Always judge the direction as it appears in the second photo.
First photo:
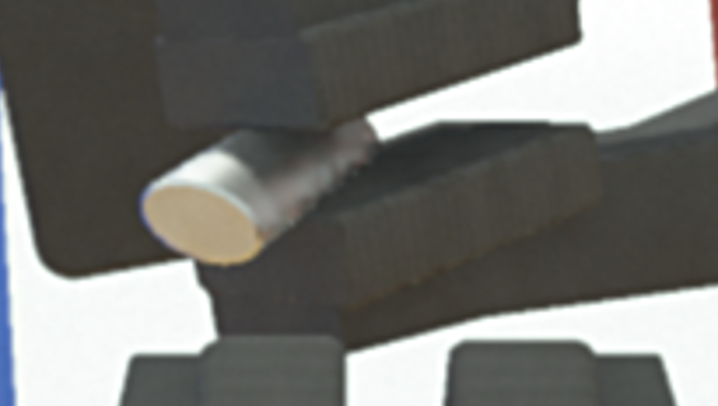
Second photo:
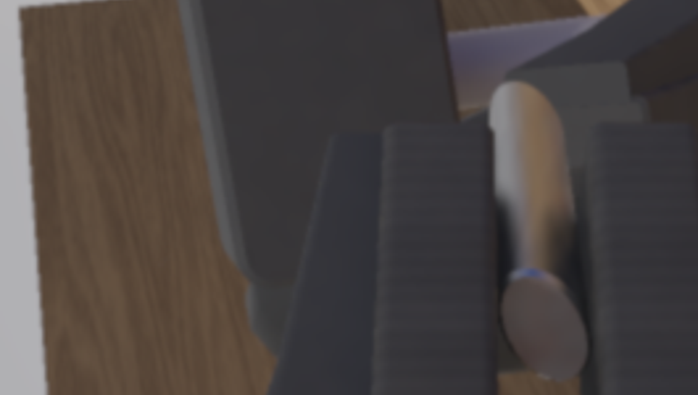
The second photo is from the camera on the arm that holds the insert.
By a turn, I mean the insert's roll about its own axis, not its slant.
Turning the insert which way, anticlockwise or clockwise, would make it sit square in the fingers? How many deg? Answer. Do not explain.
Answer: 24° clockwise
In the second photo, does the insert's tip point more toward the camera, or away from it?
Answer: away
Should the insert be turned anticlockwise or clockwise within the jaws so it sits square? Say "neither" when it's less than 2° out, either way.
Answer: clockwise
